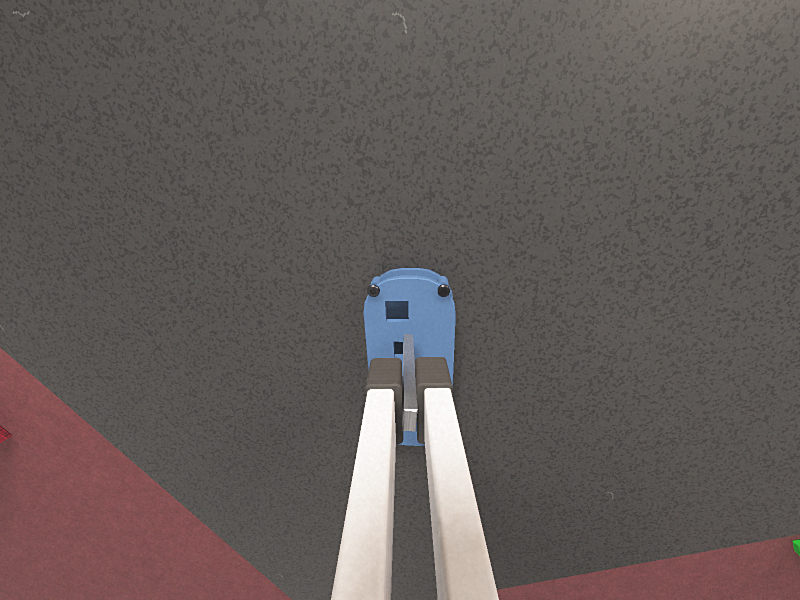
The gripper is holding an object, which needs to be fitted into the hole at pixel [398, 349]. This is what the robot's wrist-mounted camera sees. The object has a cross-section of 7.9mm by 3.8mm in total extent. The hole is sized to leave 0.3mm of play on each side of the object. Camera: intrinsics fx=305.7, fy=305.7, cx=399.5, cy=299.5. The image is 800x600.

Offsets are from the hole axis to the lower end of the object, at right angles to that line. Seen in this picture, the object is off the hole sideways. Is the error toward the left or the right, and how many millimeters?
Toward the right, 3.6 mm

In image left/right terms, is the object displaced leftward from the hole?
No

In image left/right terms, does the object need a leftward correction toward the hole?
Yes

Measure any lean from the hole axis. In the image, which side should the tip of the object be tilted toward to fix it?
Right

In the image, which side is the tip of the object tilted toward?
Left

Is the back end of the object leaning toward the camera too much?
Yes

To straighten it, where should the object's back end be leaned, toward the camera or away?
It should be leaned away from the camera.

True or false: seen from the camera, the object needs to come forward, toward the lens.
False

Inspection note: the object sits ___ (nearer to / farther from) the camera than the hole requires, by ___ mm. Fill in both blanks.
Nearer to, 8.3 mm
